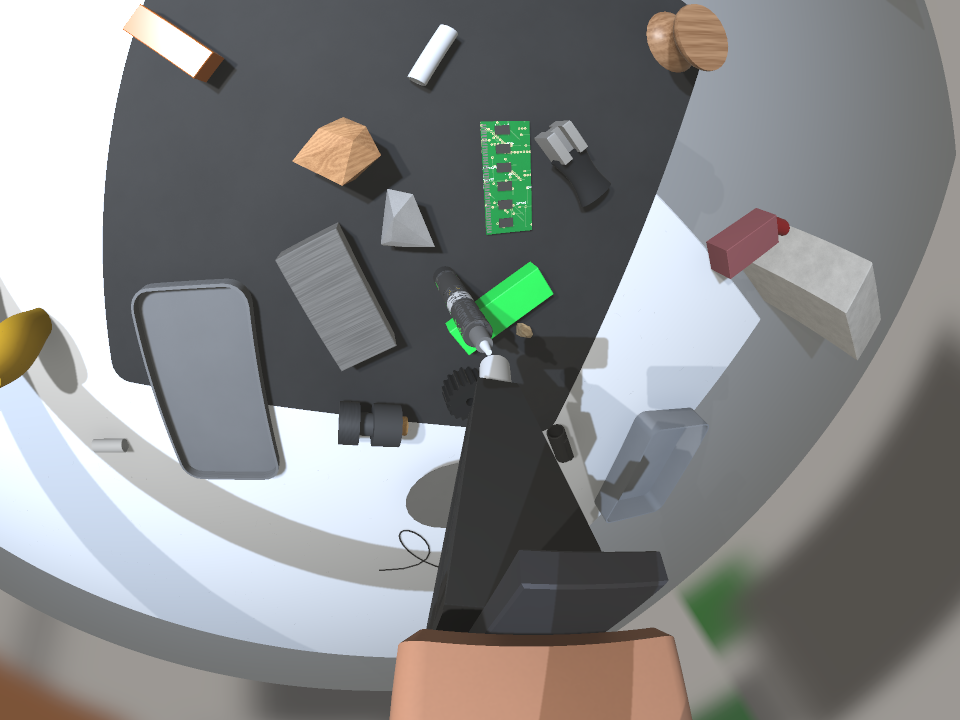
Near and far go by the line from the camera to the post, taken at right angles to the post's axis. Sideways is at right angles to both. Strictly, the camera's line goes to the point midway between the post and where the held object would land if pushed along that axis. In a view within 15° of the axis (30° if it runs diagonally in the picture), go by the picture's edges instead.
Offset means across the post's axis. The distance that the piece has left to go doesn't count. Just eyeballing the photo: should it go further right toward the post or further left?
It should go further right.

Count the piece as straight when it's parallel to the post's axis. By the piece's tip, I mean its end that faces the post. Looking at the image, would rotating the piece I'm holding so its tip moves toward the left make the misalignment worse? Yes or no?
No

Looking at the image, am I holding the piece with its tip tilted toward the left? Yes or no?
No

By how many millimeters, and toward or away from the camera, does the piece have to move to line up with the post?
4 mm away from the camera.
